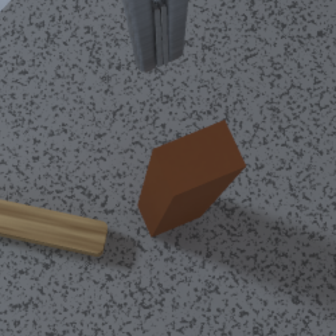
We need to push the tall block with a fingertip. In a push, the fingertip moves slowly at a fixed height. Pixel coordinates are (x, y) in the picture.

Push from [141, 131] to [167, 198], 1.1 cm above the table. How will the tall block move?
It slides along with almost no turn.
